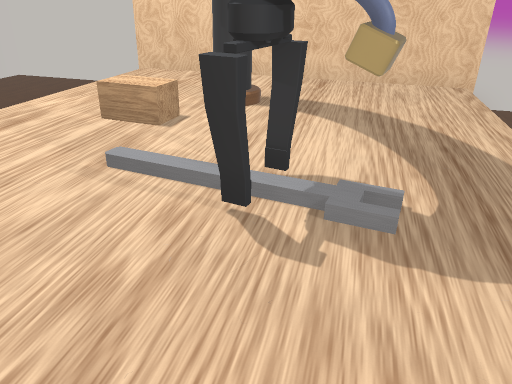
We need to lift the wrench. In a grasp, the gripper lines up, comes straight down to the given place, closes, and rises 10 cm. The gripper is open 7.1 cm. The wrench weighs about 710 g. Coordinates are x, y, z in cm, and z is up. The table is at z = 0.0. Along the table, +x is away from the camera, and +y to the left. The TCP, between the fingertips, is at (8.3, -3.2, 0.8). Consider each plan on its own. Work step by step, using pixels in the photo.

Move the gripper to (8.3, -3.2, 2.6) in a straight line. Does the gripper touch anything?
Path of the gripper's tip: (258, 183) to (258, 163)
Height above the table: 0.8 cm to 2.6 cm
Nothing is in the way.
Answer: No

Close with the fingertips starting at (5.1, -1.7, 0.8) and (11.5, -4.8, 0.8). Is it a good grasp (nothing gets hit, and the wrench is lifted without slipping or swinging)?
Open fingertips: (238, 199) and (275, 169)
Their height above the table: 0.8 cm
Way in: clear.
The fingers overlap it by 0.5 cm from their tips.
Width at the pads: 2.2 cm
Once gripped, the pads press on it head-on.
Weight: about 710 g
Center of mass: (250, 182), 0.9 cm horizontally from the middle of where it's gripped
The pads can hold that.
Answer: Yes.

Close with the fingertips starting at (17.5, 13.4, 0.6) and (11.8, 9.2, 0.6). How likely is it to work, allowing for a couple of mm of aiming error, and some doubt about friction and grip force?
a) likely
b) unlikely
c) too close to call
Open fingertips: (97, 145) and (121, 167)
Their height above the table: 0.6 cm
Way in: a finger hits the wrench at (130, 158).
Answer: b

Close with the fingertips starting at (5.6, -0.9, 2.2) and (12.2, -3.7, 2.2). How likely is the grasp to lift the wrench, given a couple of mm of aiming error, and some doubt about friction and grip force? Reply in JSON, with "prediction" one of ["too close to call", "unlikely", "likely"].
Open fingertips: (228, 180) and (263, 152)
Their height above the table: 2.2 cm
Way in: clear.
Between the pads: nothing. They close 0.9 cm short of it.
Answer: {"prediction": "unlikely"}

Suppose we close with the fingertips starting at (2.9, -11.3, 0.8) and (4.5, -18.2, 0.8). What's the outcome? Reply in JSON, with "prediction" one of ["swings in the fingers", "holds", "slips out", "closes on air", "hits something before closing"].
Open fingertips: (370, 216) and (456, 208)
Their height above the table: 0.8 cm
Way in: a finger hits the wrench at (364, 204).
Answer: {"prediction": "hits something before closing"}
